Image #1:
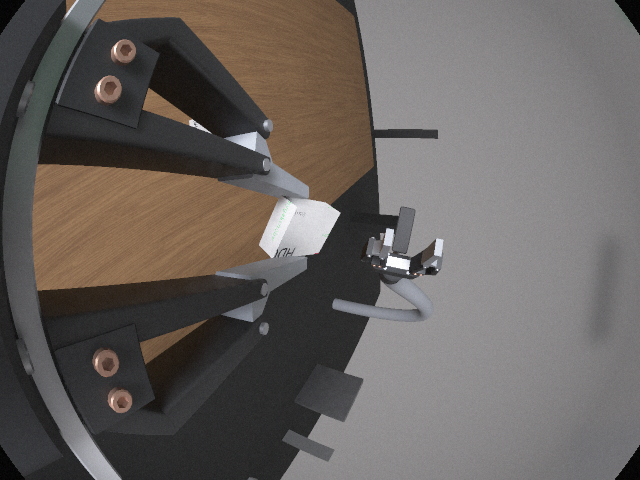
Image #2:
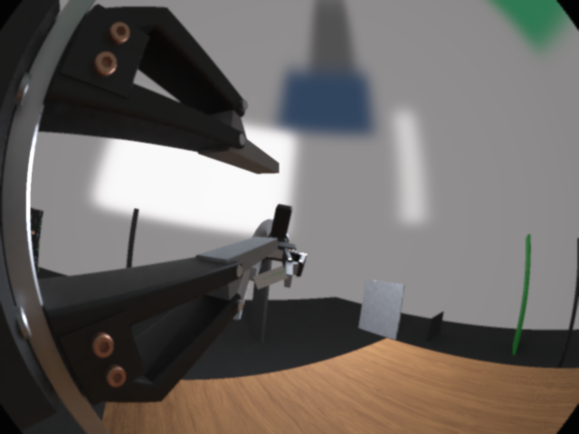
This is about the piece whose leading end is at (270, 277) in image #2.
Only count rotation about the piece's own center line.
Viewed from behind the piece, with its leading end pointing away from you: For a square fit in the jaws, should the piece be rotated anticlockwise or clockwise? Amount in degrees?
anticlockwise, 31°
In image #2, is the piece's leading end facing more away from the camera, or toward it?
toward
